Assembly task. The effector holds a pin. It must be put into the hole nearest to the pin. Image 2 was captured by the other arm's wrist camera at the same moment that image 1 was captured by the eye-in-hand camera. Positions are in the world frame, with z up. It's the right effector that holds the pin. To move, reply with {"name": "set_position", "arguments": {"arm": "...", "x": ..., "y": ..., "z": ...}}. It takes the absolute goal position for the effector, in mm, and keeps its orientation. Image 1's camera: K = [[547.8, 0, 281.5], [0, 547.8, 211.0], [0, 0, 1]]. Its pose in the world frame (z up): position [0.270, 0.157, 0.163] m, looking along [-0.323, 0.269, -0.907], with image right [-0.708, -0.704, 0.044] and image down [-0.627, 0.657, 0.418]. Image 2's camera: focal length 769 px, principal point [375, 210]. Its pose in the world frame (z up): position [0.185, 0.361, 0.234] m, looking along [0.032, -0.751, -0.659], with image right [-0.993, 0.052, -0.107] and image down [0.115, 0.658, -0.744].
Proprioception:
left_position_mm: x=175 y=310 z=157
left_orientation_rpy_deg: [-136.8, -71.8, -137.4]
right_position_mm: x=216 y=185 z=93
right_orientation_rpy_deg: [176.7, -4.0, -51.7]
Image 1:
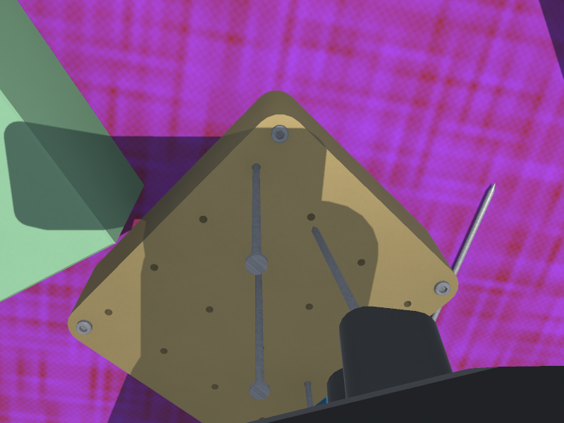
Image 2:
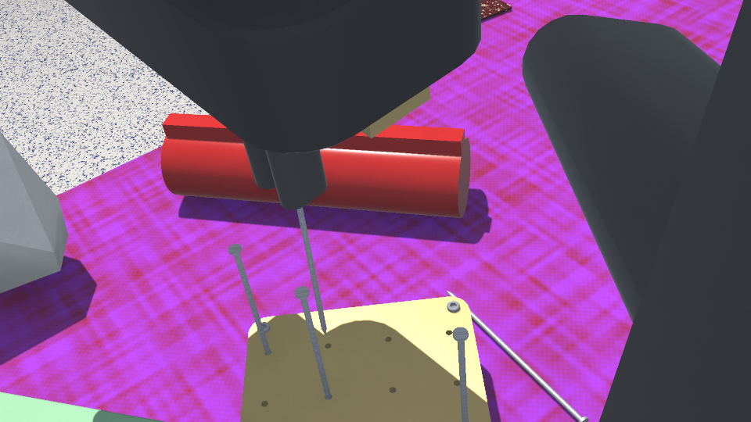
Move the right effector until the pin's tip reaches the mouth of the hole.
{"name": "set_position", "arguments": {"arm": "right", "x": 216, "y": 185, "z": 87}}
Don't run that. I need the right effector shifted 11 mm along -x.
{"name": "set_position", "arguments": {"arm": "right", "x": 205, "y": 185, "z": 93}}
